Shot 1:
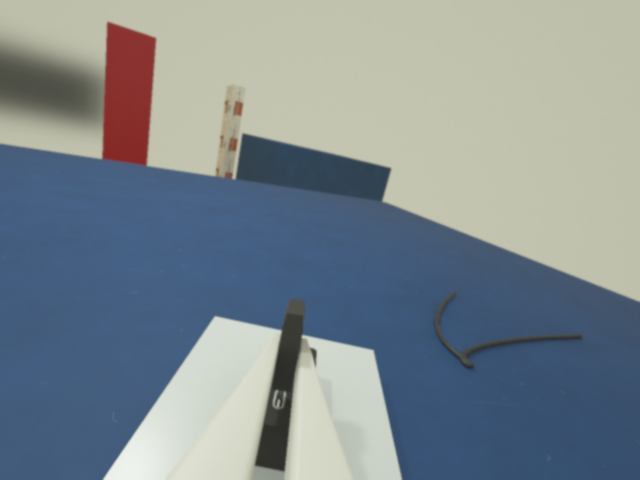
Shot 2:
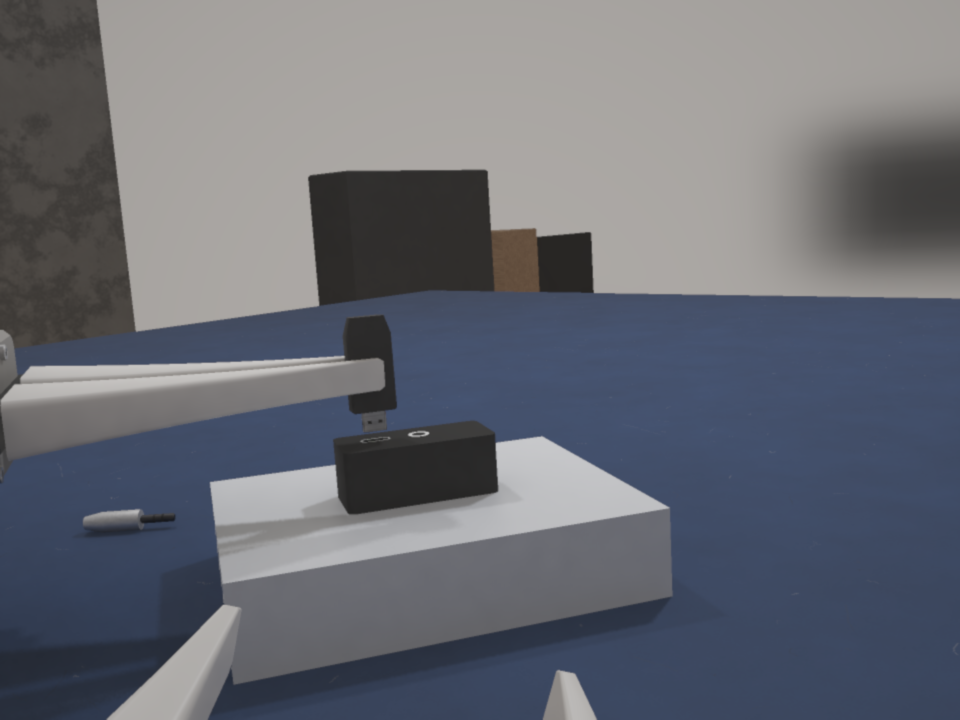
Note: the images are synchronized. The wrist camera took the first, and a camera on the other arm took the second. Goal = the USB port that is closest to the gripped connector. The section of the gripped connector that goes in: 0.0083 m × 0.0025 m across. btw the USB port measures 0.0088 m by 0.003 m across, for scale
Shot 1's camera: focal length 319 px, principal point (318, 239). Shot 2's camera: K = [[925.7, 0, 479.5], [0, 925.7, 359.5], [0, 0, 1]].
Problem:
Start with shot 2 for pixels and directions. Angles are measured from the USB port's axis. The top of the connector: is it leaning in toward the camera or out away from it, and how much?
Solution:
Out away from the camera, 2 degrees
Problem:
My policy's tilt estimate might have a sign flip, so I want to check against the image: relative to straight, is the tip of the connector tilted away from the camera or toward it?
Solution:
The tip is tilted toward the camera.
